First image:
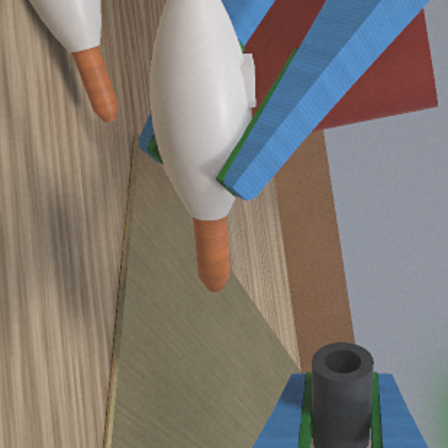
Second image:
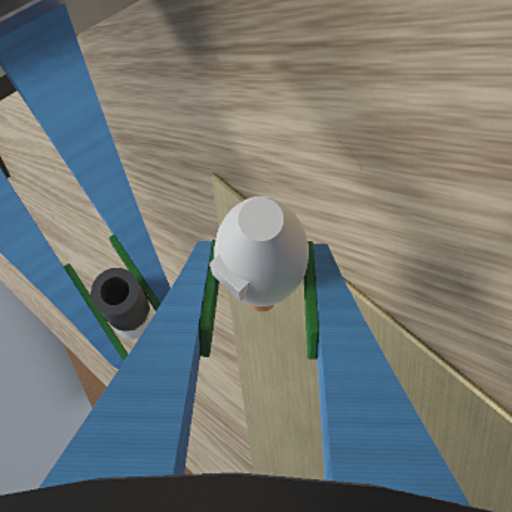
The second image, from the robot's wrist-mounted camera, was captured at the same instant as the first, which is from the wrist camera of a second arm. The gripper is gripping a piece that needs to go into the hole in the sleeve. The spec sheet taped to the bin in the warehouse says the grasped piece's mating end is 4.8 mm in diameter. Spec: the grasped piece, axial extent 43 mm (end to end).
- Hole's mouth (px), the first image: [342, 361]
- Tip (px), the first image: [215, 288]
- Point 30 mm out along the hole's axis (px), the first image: [348, 153]
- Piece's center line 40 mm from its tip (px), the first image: [195, 19]
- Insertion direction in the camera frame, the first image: [-0.03, 0.84, 0.54]
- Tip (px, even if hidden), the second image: [262, 301]
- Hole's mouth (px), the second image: [114, 291]
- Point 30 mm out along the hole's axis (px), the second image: [78, 238]
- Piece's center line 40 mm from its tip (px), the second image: [261, 228]
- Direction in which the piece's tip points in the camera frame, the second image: [0.00, 0.42, 0.91]
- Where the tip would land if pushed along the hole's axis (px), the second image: [262, 301]
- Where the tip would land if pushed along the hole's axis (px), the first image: [215, 289]

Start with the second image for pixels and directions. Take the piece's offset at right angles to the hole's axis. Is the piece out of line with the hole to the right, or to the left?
right

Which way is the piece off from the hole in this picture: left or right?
right

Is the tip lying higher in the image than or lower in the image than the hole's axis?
Lower

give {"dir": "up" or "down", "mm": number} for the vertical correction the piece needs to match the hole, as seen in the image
{"dir": "up", "mm": 1.7}

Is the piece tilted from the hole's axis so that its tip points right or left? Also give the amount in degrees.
Right, 1°

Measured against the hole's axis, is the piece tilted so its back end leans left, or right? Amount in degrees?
Left, 1°

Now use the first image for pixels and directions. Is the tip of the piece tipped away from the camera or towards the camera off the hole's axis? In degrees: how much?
Away, 1°
